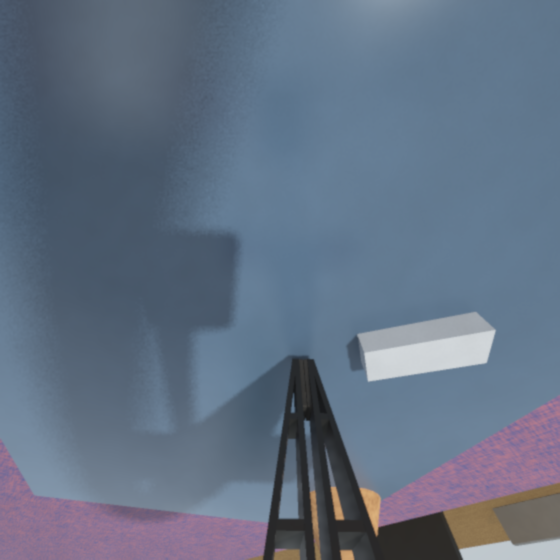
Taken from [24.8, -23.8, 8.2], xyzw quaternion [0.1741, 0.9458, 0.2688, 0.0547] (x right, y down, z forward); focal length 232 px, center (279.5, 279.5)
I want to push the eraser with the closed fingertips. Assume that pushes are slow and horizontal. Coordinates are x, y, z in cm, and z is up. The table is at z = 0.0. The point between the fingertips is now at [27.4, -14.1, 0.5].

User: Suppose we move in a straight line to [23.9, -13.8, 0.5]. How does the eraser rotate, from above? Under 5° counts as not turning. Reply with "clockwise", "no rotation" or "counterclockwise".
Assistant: no rotation
